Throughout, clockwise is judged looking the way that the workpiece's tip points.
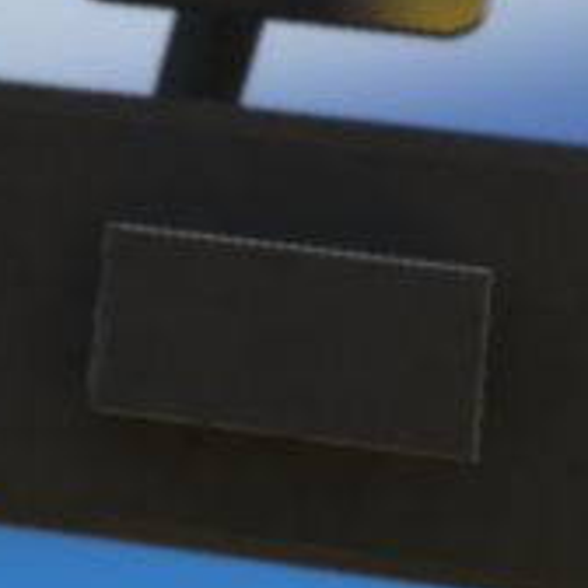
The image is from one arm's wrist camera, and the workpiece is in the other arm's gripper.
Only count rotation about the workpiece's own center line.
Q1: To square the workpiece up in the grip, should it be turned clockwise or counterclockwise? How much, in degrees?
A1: 0°
